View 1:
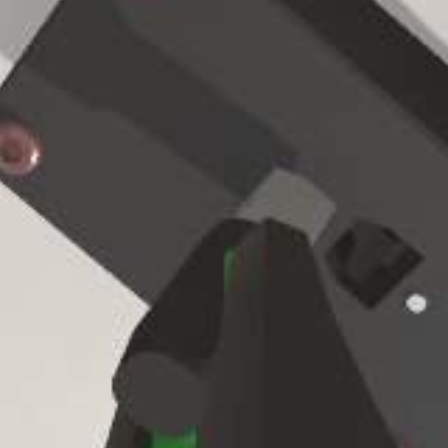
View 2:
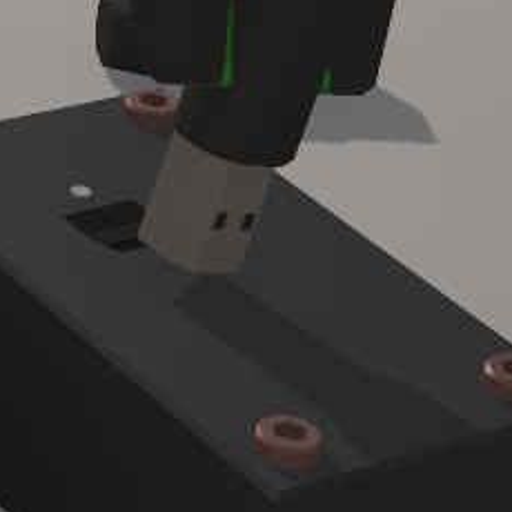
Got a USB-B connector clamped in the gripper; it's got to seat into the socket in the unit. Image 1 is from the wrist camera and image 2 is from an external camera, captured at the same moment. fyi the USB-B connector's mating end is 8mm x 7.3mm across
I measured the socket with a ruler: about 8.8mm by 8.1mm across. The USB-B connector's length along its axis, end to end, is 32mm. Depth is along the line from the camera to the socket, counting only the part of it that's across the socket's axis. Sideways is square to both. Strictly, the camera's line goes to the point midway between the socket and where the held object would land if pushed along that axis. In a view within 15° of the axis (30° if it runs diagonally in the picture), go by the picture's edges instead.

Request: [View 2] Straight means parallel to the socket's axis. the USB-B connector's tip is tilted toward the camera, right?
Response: yes

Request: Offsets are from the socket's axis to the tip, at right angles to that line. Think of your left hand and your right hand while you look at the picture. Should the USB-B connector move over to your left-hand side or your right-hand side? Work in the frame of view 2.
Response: It should move over to the left-hand side.

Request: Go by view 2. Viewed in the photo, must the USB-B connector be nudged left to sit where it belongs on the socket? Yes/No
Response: Yes

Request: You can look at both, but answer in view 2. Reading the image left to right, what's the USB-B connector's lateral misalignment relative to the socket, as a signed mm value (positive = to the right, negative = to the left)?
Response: +6.9 mm

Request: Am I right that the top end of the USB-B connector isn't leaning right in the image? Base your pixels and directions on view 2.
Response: No

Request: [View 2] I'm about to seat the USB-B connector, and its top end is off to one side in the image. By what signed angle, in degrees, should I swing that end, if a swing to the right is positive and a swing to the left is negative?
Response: -9.6°

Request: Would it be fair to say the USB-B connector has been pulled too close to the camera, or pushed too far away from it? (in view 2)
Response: pulled
